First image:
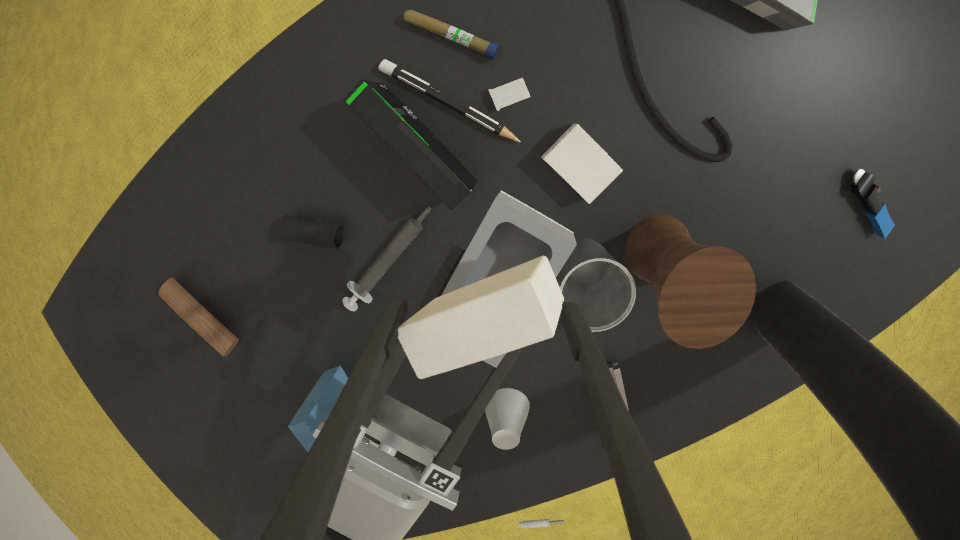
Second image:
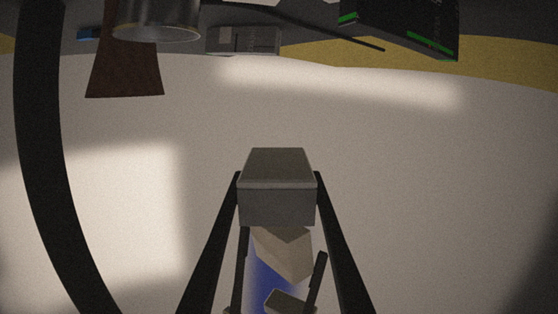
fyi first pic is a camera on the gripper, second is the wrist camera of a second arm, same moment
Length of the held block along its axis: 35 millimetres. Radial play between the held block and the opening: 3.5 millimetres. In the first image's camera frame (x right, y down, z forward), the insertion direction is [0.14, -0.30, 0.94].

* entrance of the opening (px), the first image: (496, 288)
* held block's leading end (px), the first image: (496, 300)
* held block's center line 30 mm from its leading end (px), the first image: (474, 328)
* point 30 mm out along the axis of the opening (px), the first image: (486, 318)
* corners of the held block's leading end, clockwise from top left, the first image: (432, 298), (545, 254), (565, 301), (452, 341)
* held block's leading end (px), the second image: (276, 223)
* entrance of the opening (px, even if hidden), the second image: (277, 198)
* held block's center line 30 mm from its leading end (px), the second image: (282, 259)
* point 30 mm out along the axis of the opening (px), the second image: (277, 240)
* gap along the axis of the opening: 19 mm
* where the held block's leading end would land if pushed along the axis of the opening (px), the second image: (276, 196)
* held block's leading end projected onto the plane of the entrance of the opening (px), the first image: (501, 283)
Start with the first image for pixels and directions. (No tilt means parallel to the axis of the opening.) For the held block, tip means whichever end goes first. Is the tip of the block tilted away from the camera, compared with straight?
Yes
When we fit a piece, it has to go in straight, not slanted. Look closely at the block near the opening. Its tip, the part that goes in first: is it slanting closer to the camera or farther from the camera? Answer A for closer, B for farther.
B
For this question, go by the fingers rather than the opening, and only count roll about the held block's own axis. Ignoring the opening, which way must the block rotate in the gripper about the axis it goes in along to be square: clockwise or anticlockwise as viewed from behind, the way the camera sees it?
clockwise
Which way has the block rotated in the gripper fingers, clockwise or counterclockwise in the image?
Counterclockwise
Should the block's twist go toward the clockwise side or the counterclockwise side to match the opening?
counterclockwise
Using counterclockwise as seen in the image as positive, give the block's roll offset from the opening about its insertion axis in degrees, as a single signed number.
-36
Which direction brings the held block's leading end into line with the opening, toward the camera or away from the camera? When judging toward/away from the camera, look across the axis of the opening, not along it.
away
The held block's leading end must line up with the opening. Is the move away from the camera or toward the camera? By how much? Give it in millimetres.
away, 3 mm
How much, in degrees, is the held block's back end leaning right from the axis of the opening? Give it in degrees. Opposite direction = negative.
-8
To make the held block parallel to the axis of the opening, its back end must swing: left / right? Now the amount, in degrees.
right, 8°
